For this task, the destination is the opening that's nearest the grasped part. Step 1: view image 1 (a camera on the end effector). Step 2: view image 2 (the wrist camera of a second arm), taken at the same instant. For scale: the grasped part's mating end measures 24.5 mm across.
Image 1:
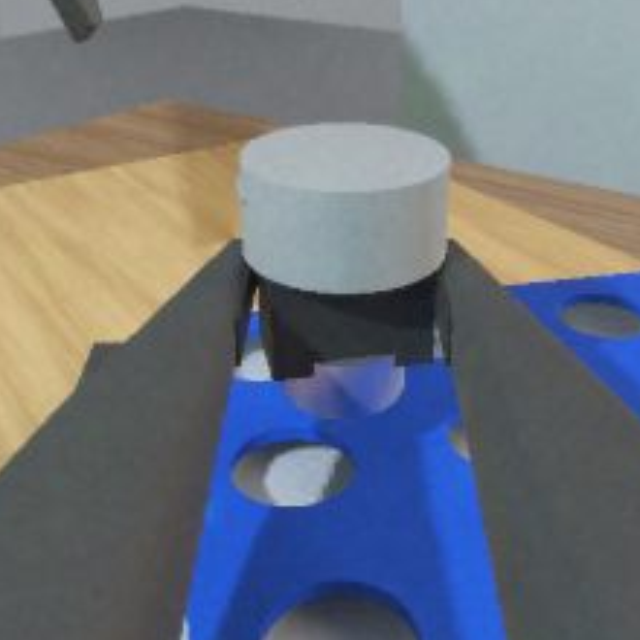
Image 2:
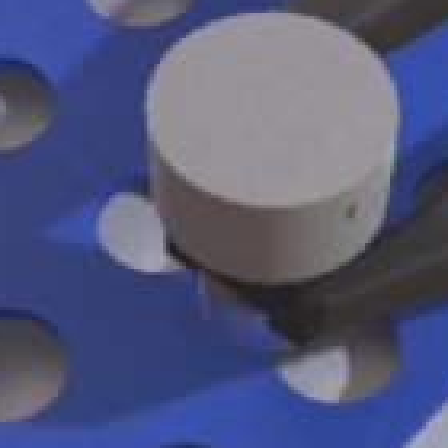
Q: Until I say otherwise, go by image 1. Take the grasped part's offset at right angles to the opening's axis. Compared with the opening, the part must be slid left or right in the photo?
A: Left

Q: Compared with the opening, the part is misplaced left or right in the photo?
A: Right

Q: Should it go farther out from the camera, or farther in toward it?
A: Farther in toward the camera, 8.7 mm.

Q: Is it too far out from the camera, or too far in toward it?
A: Too far out from the camera, 8.7 mm.

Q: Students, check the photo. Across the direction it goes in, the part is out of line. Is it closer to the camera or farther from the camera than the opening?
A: Farther
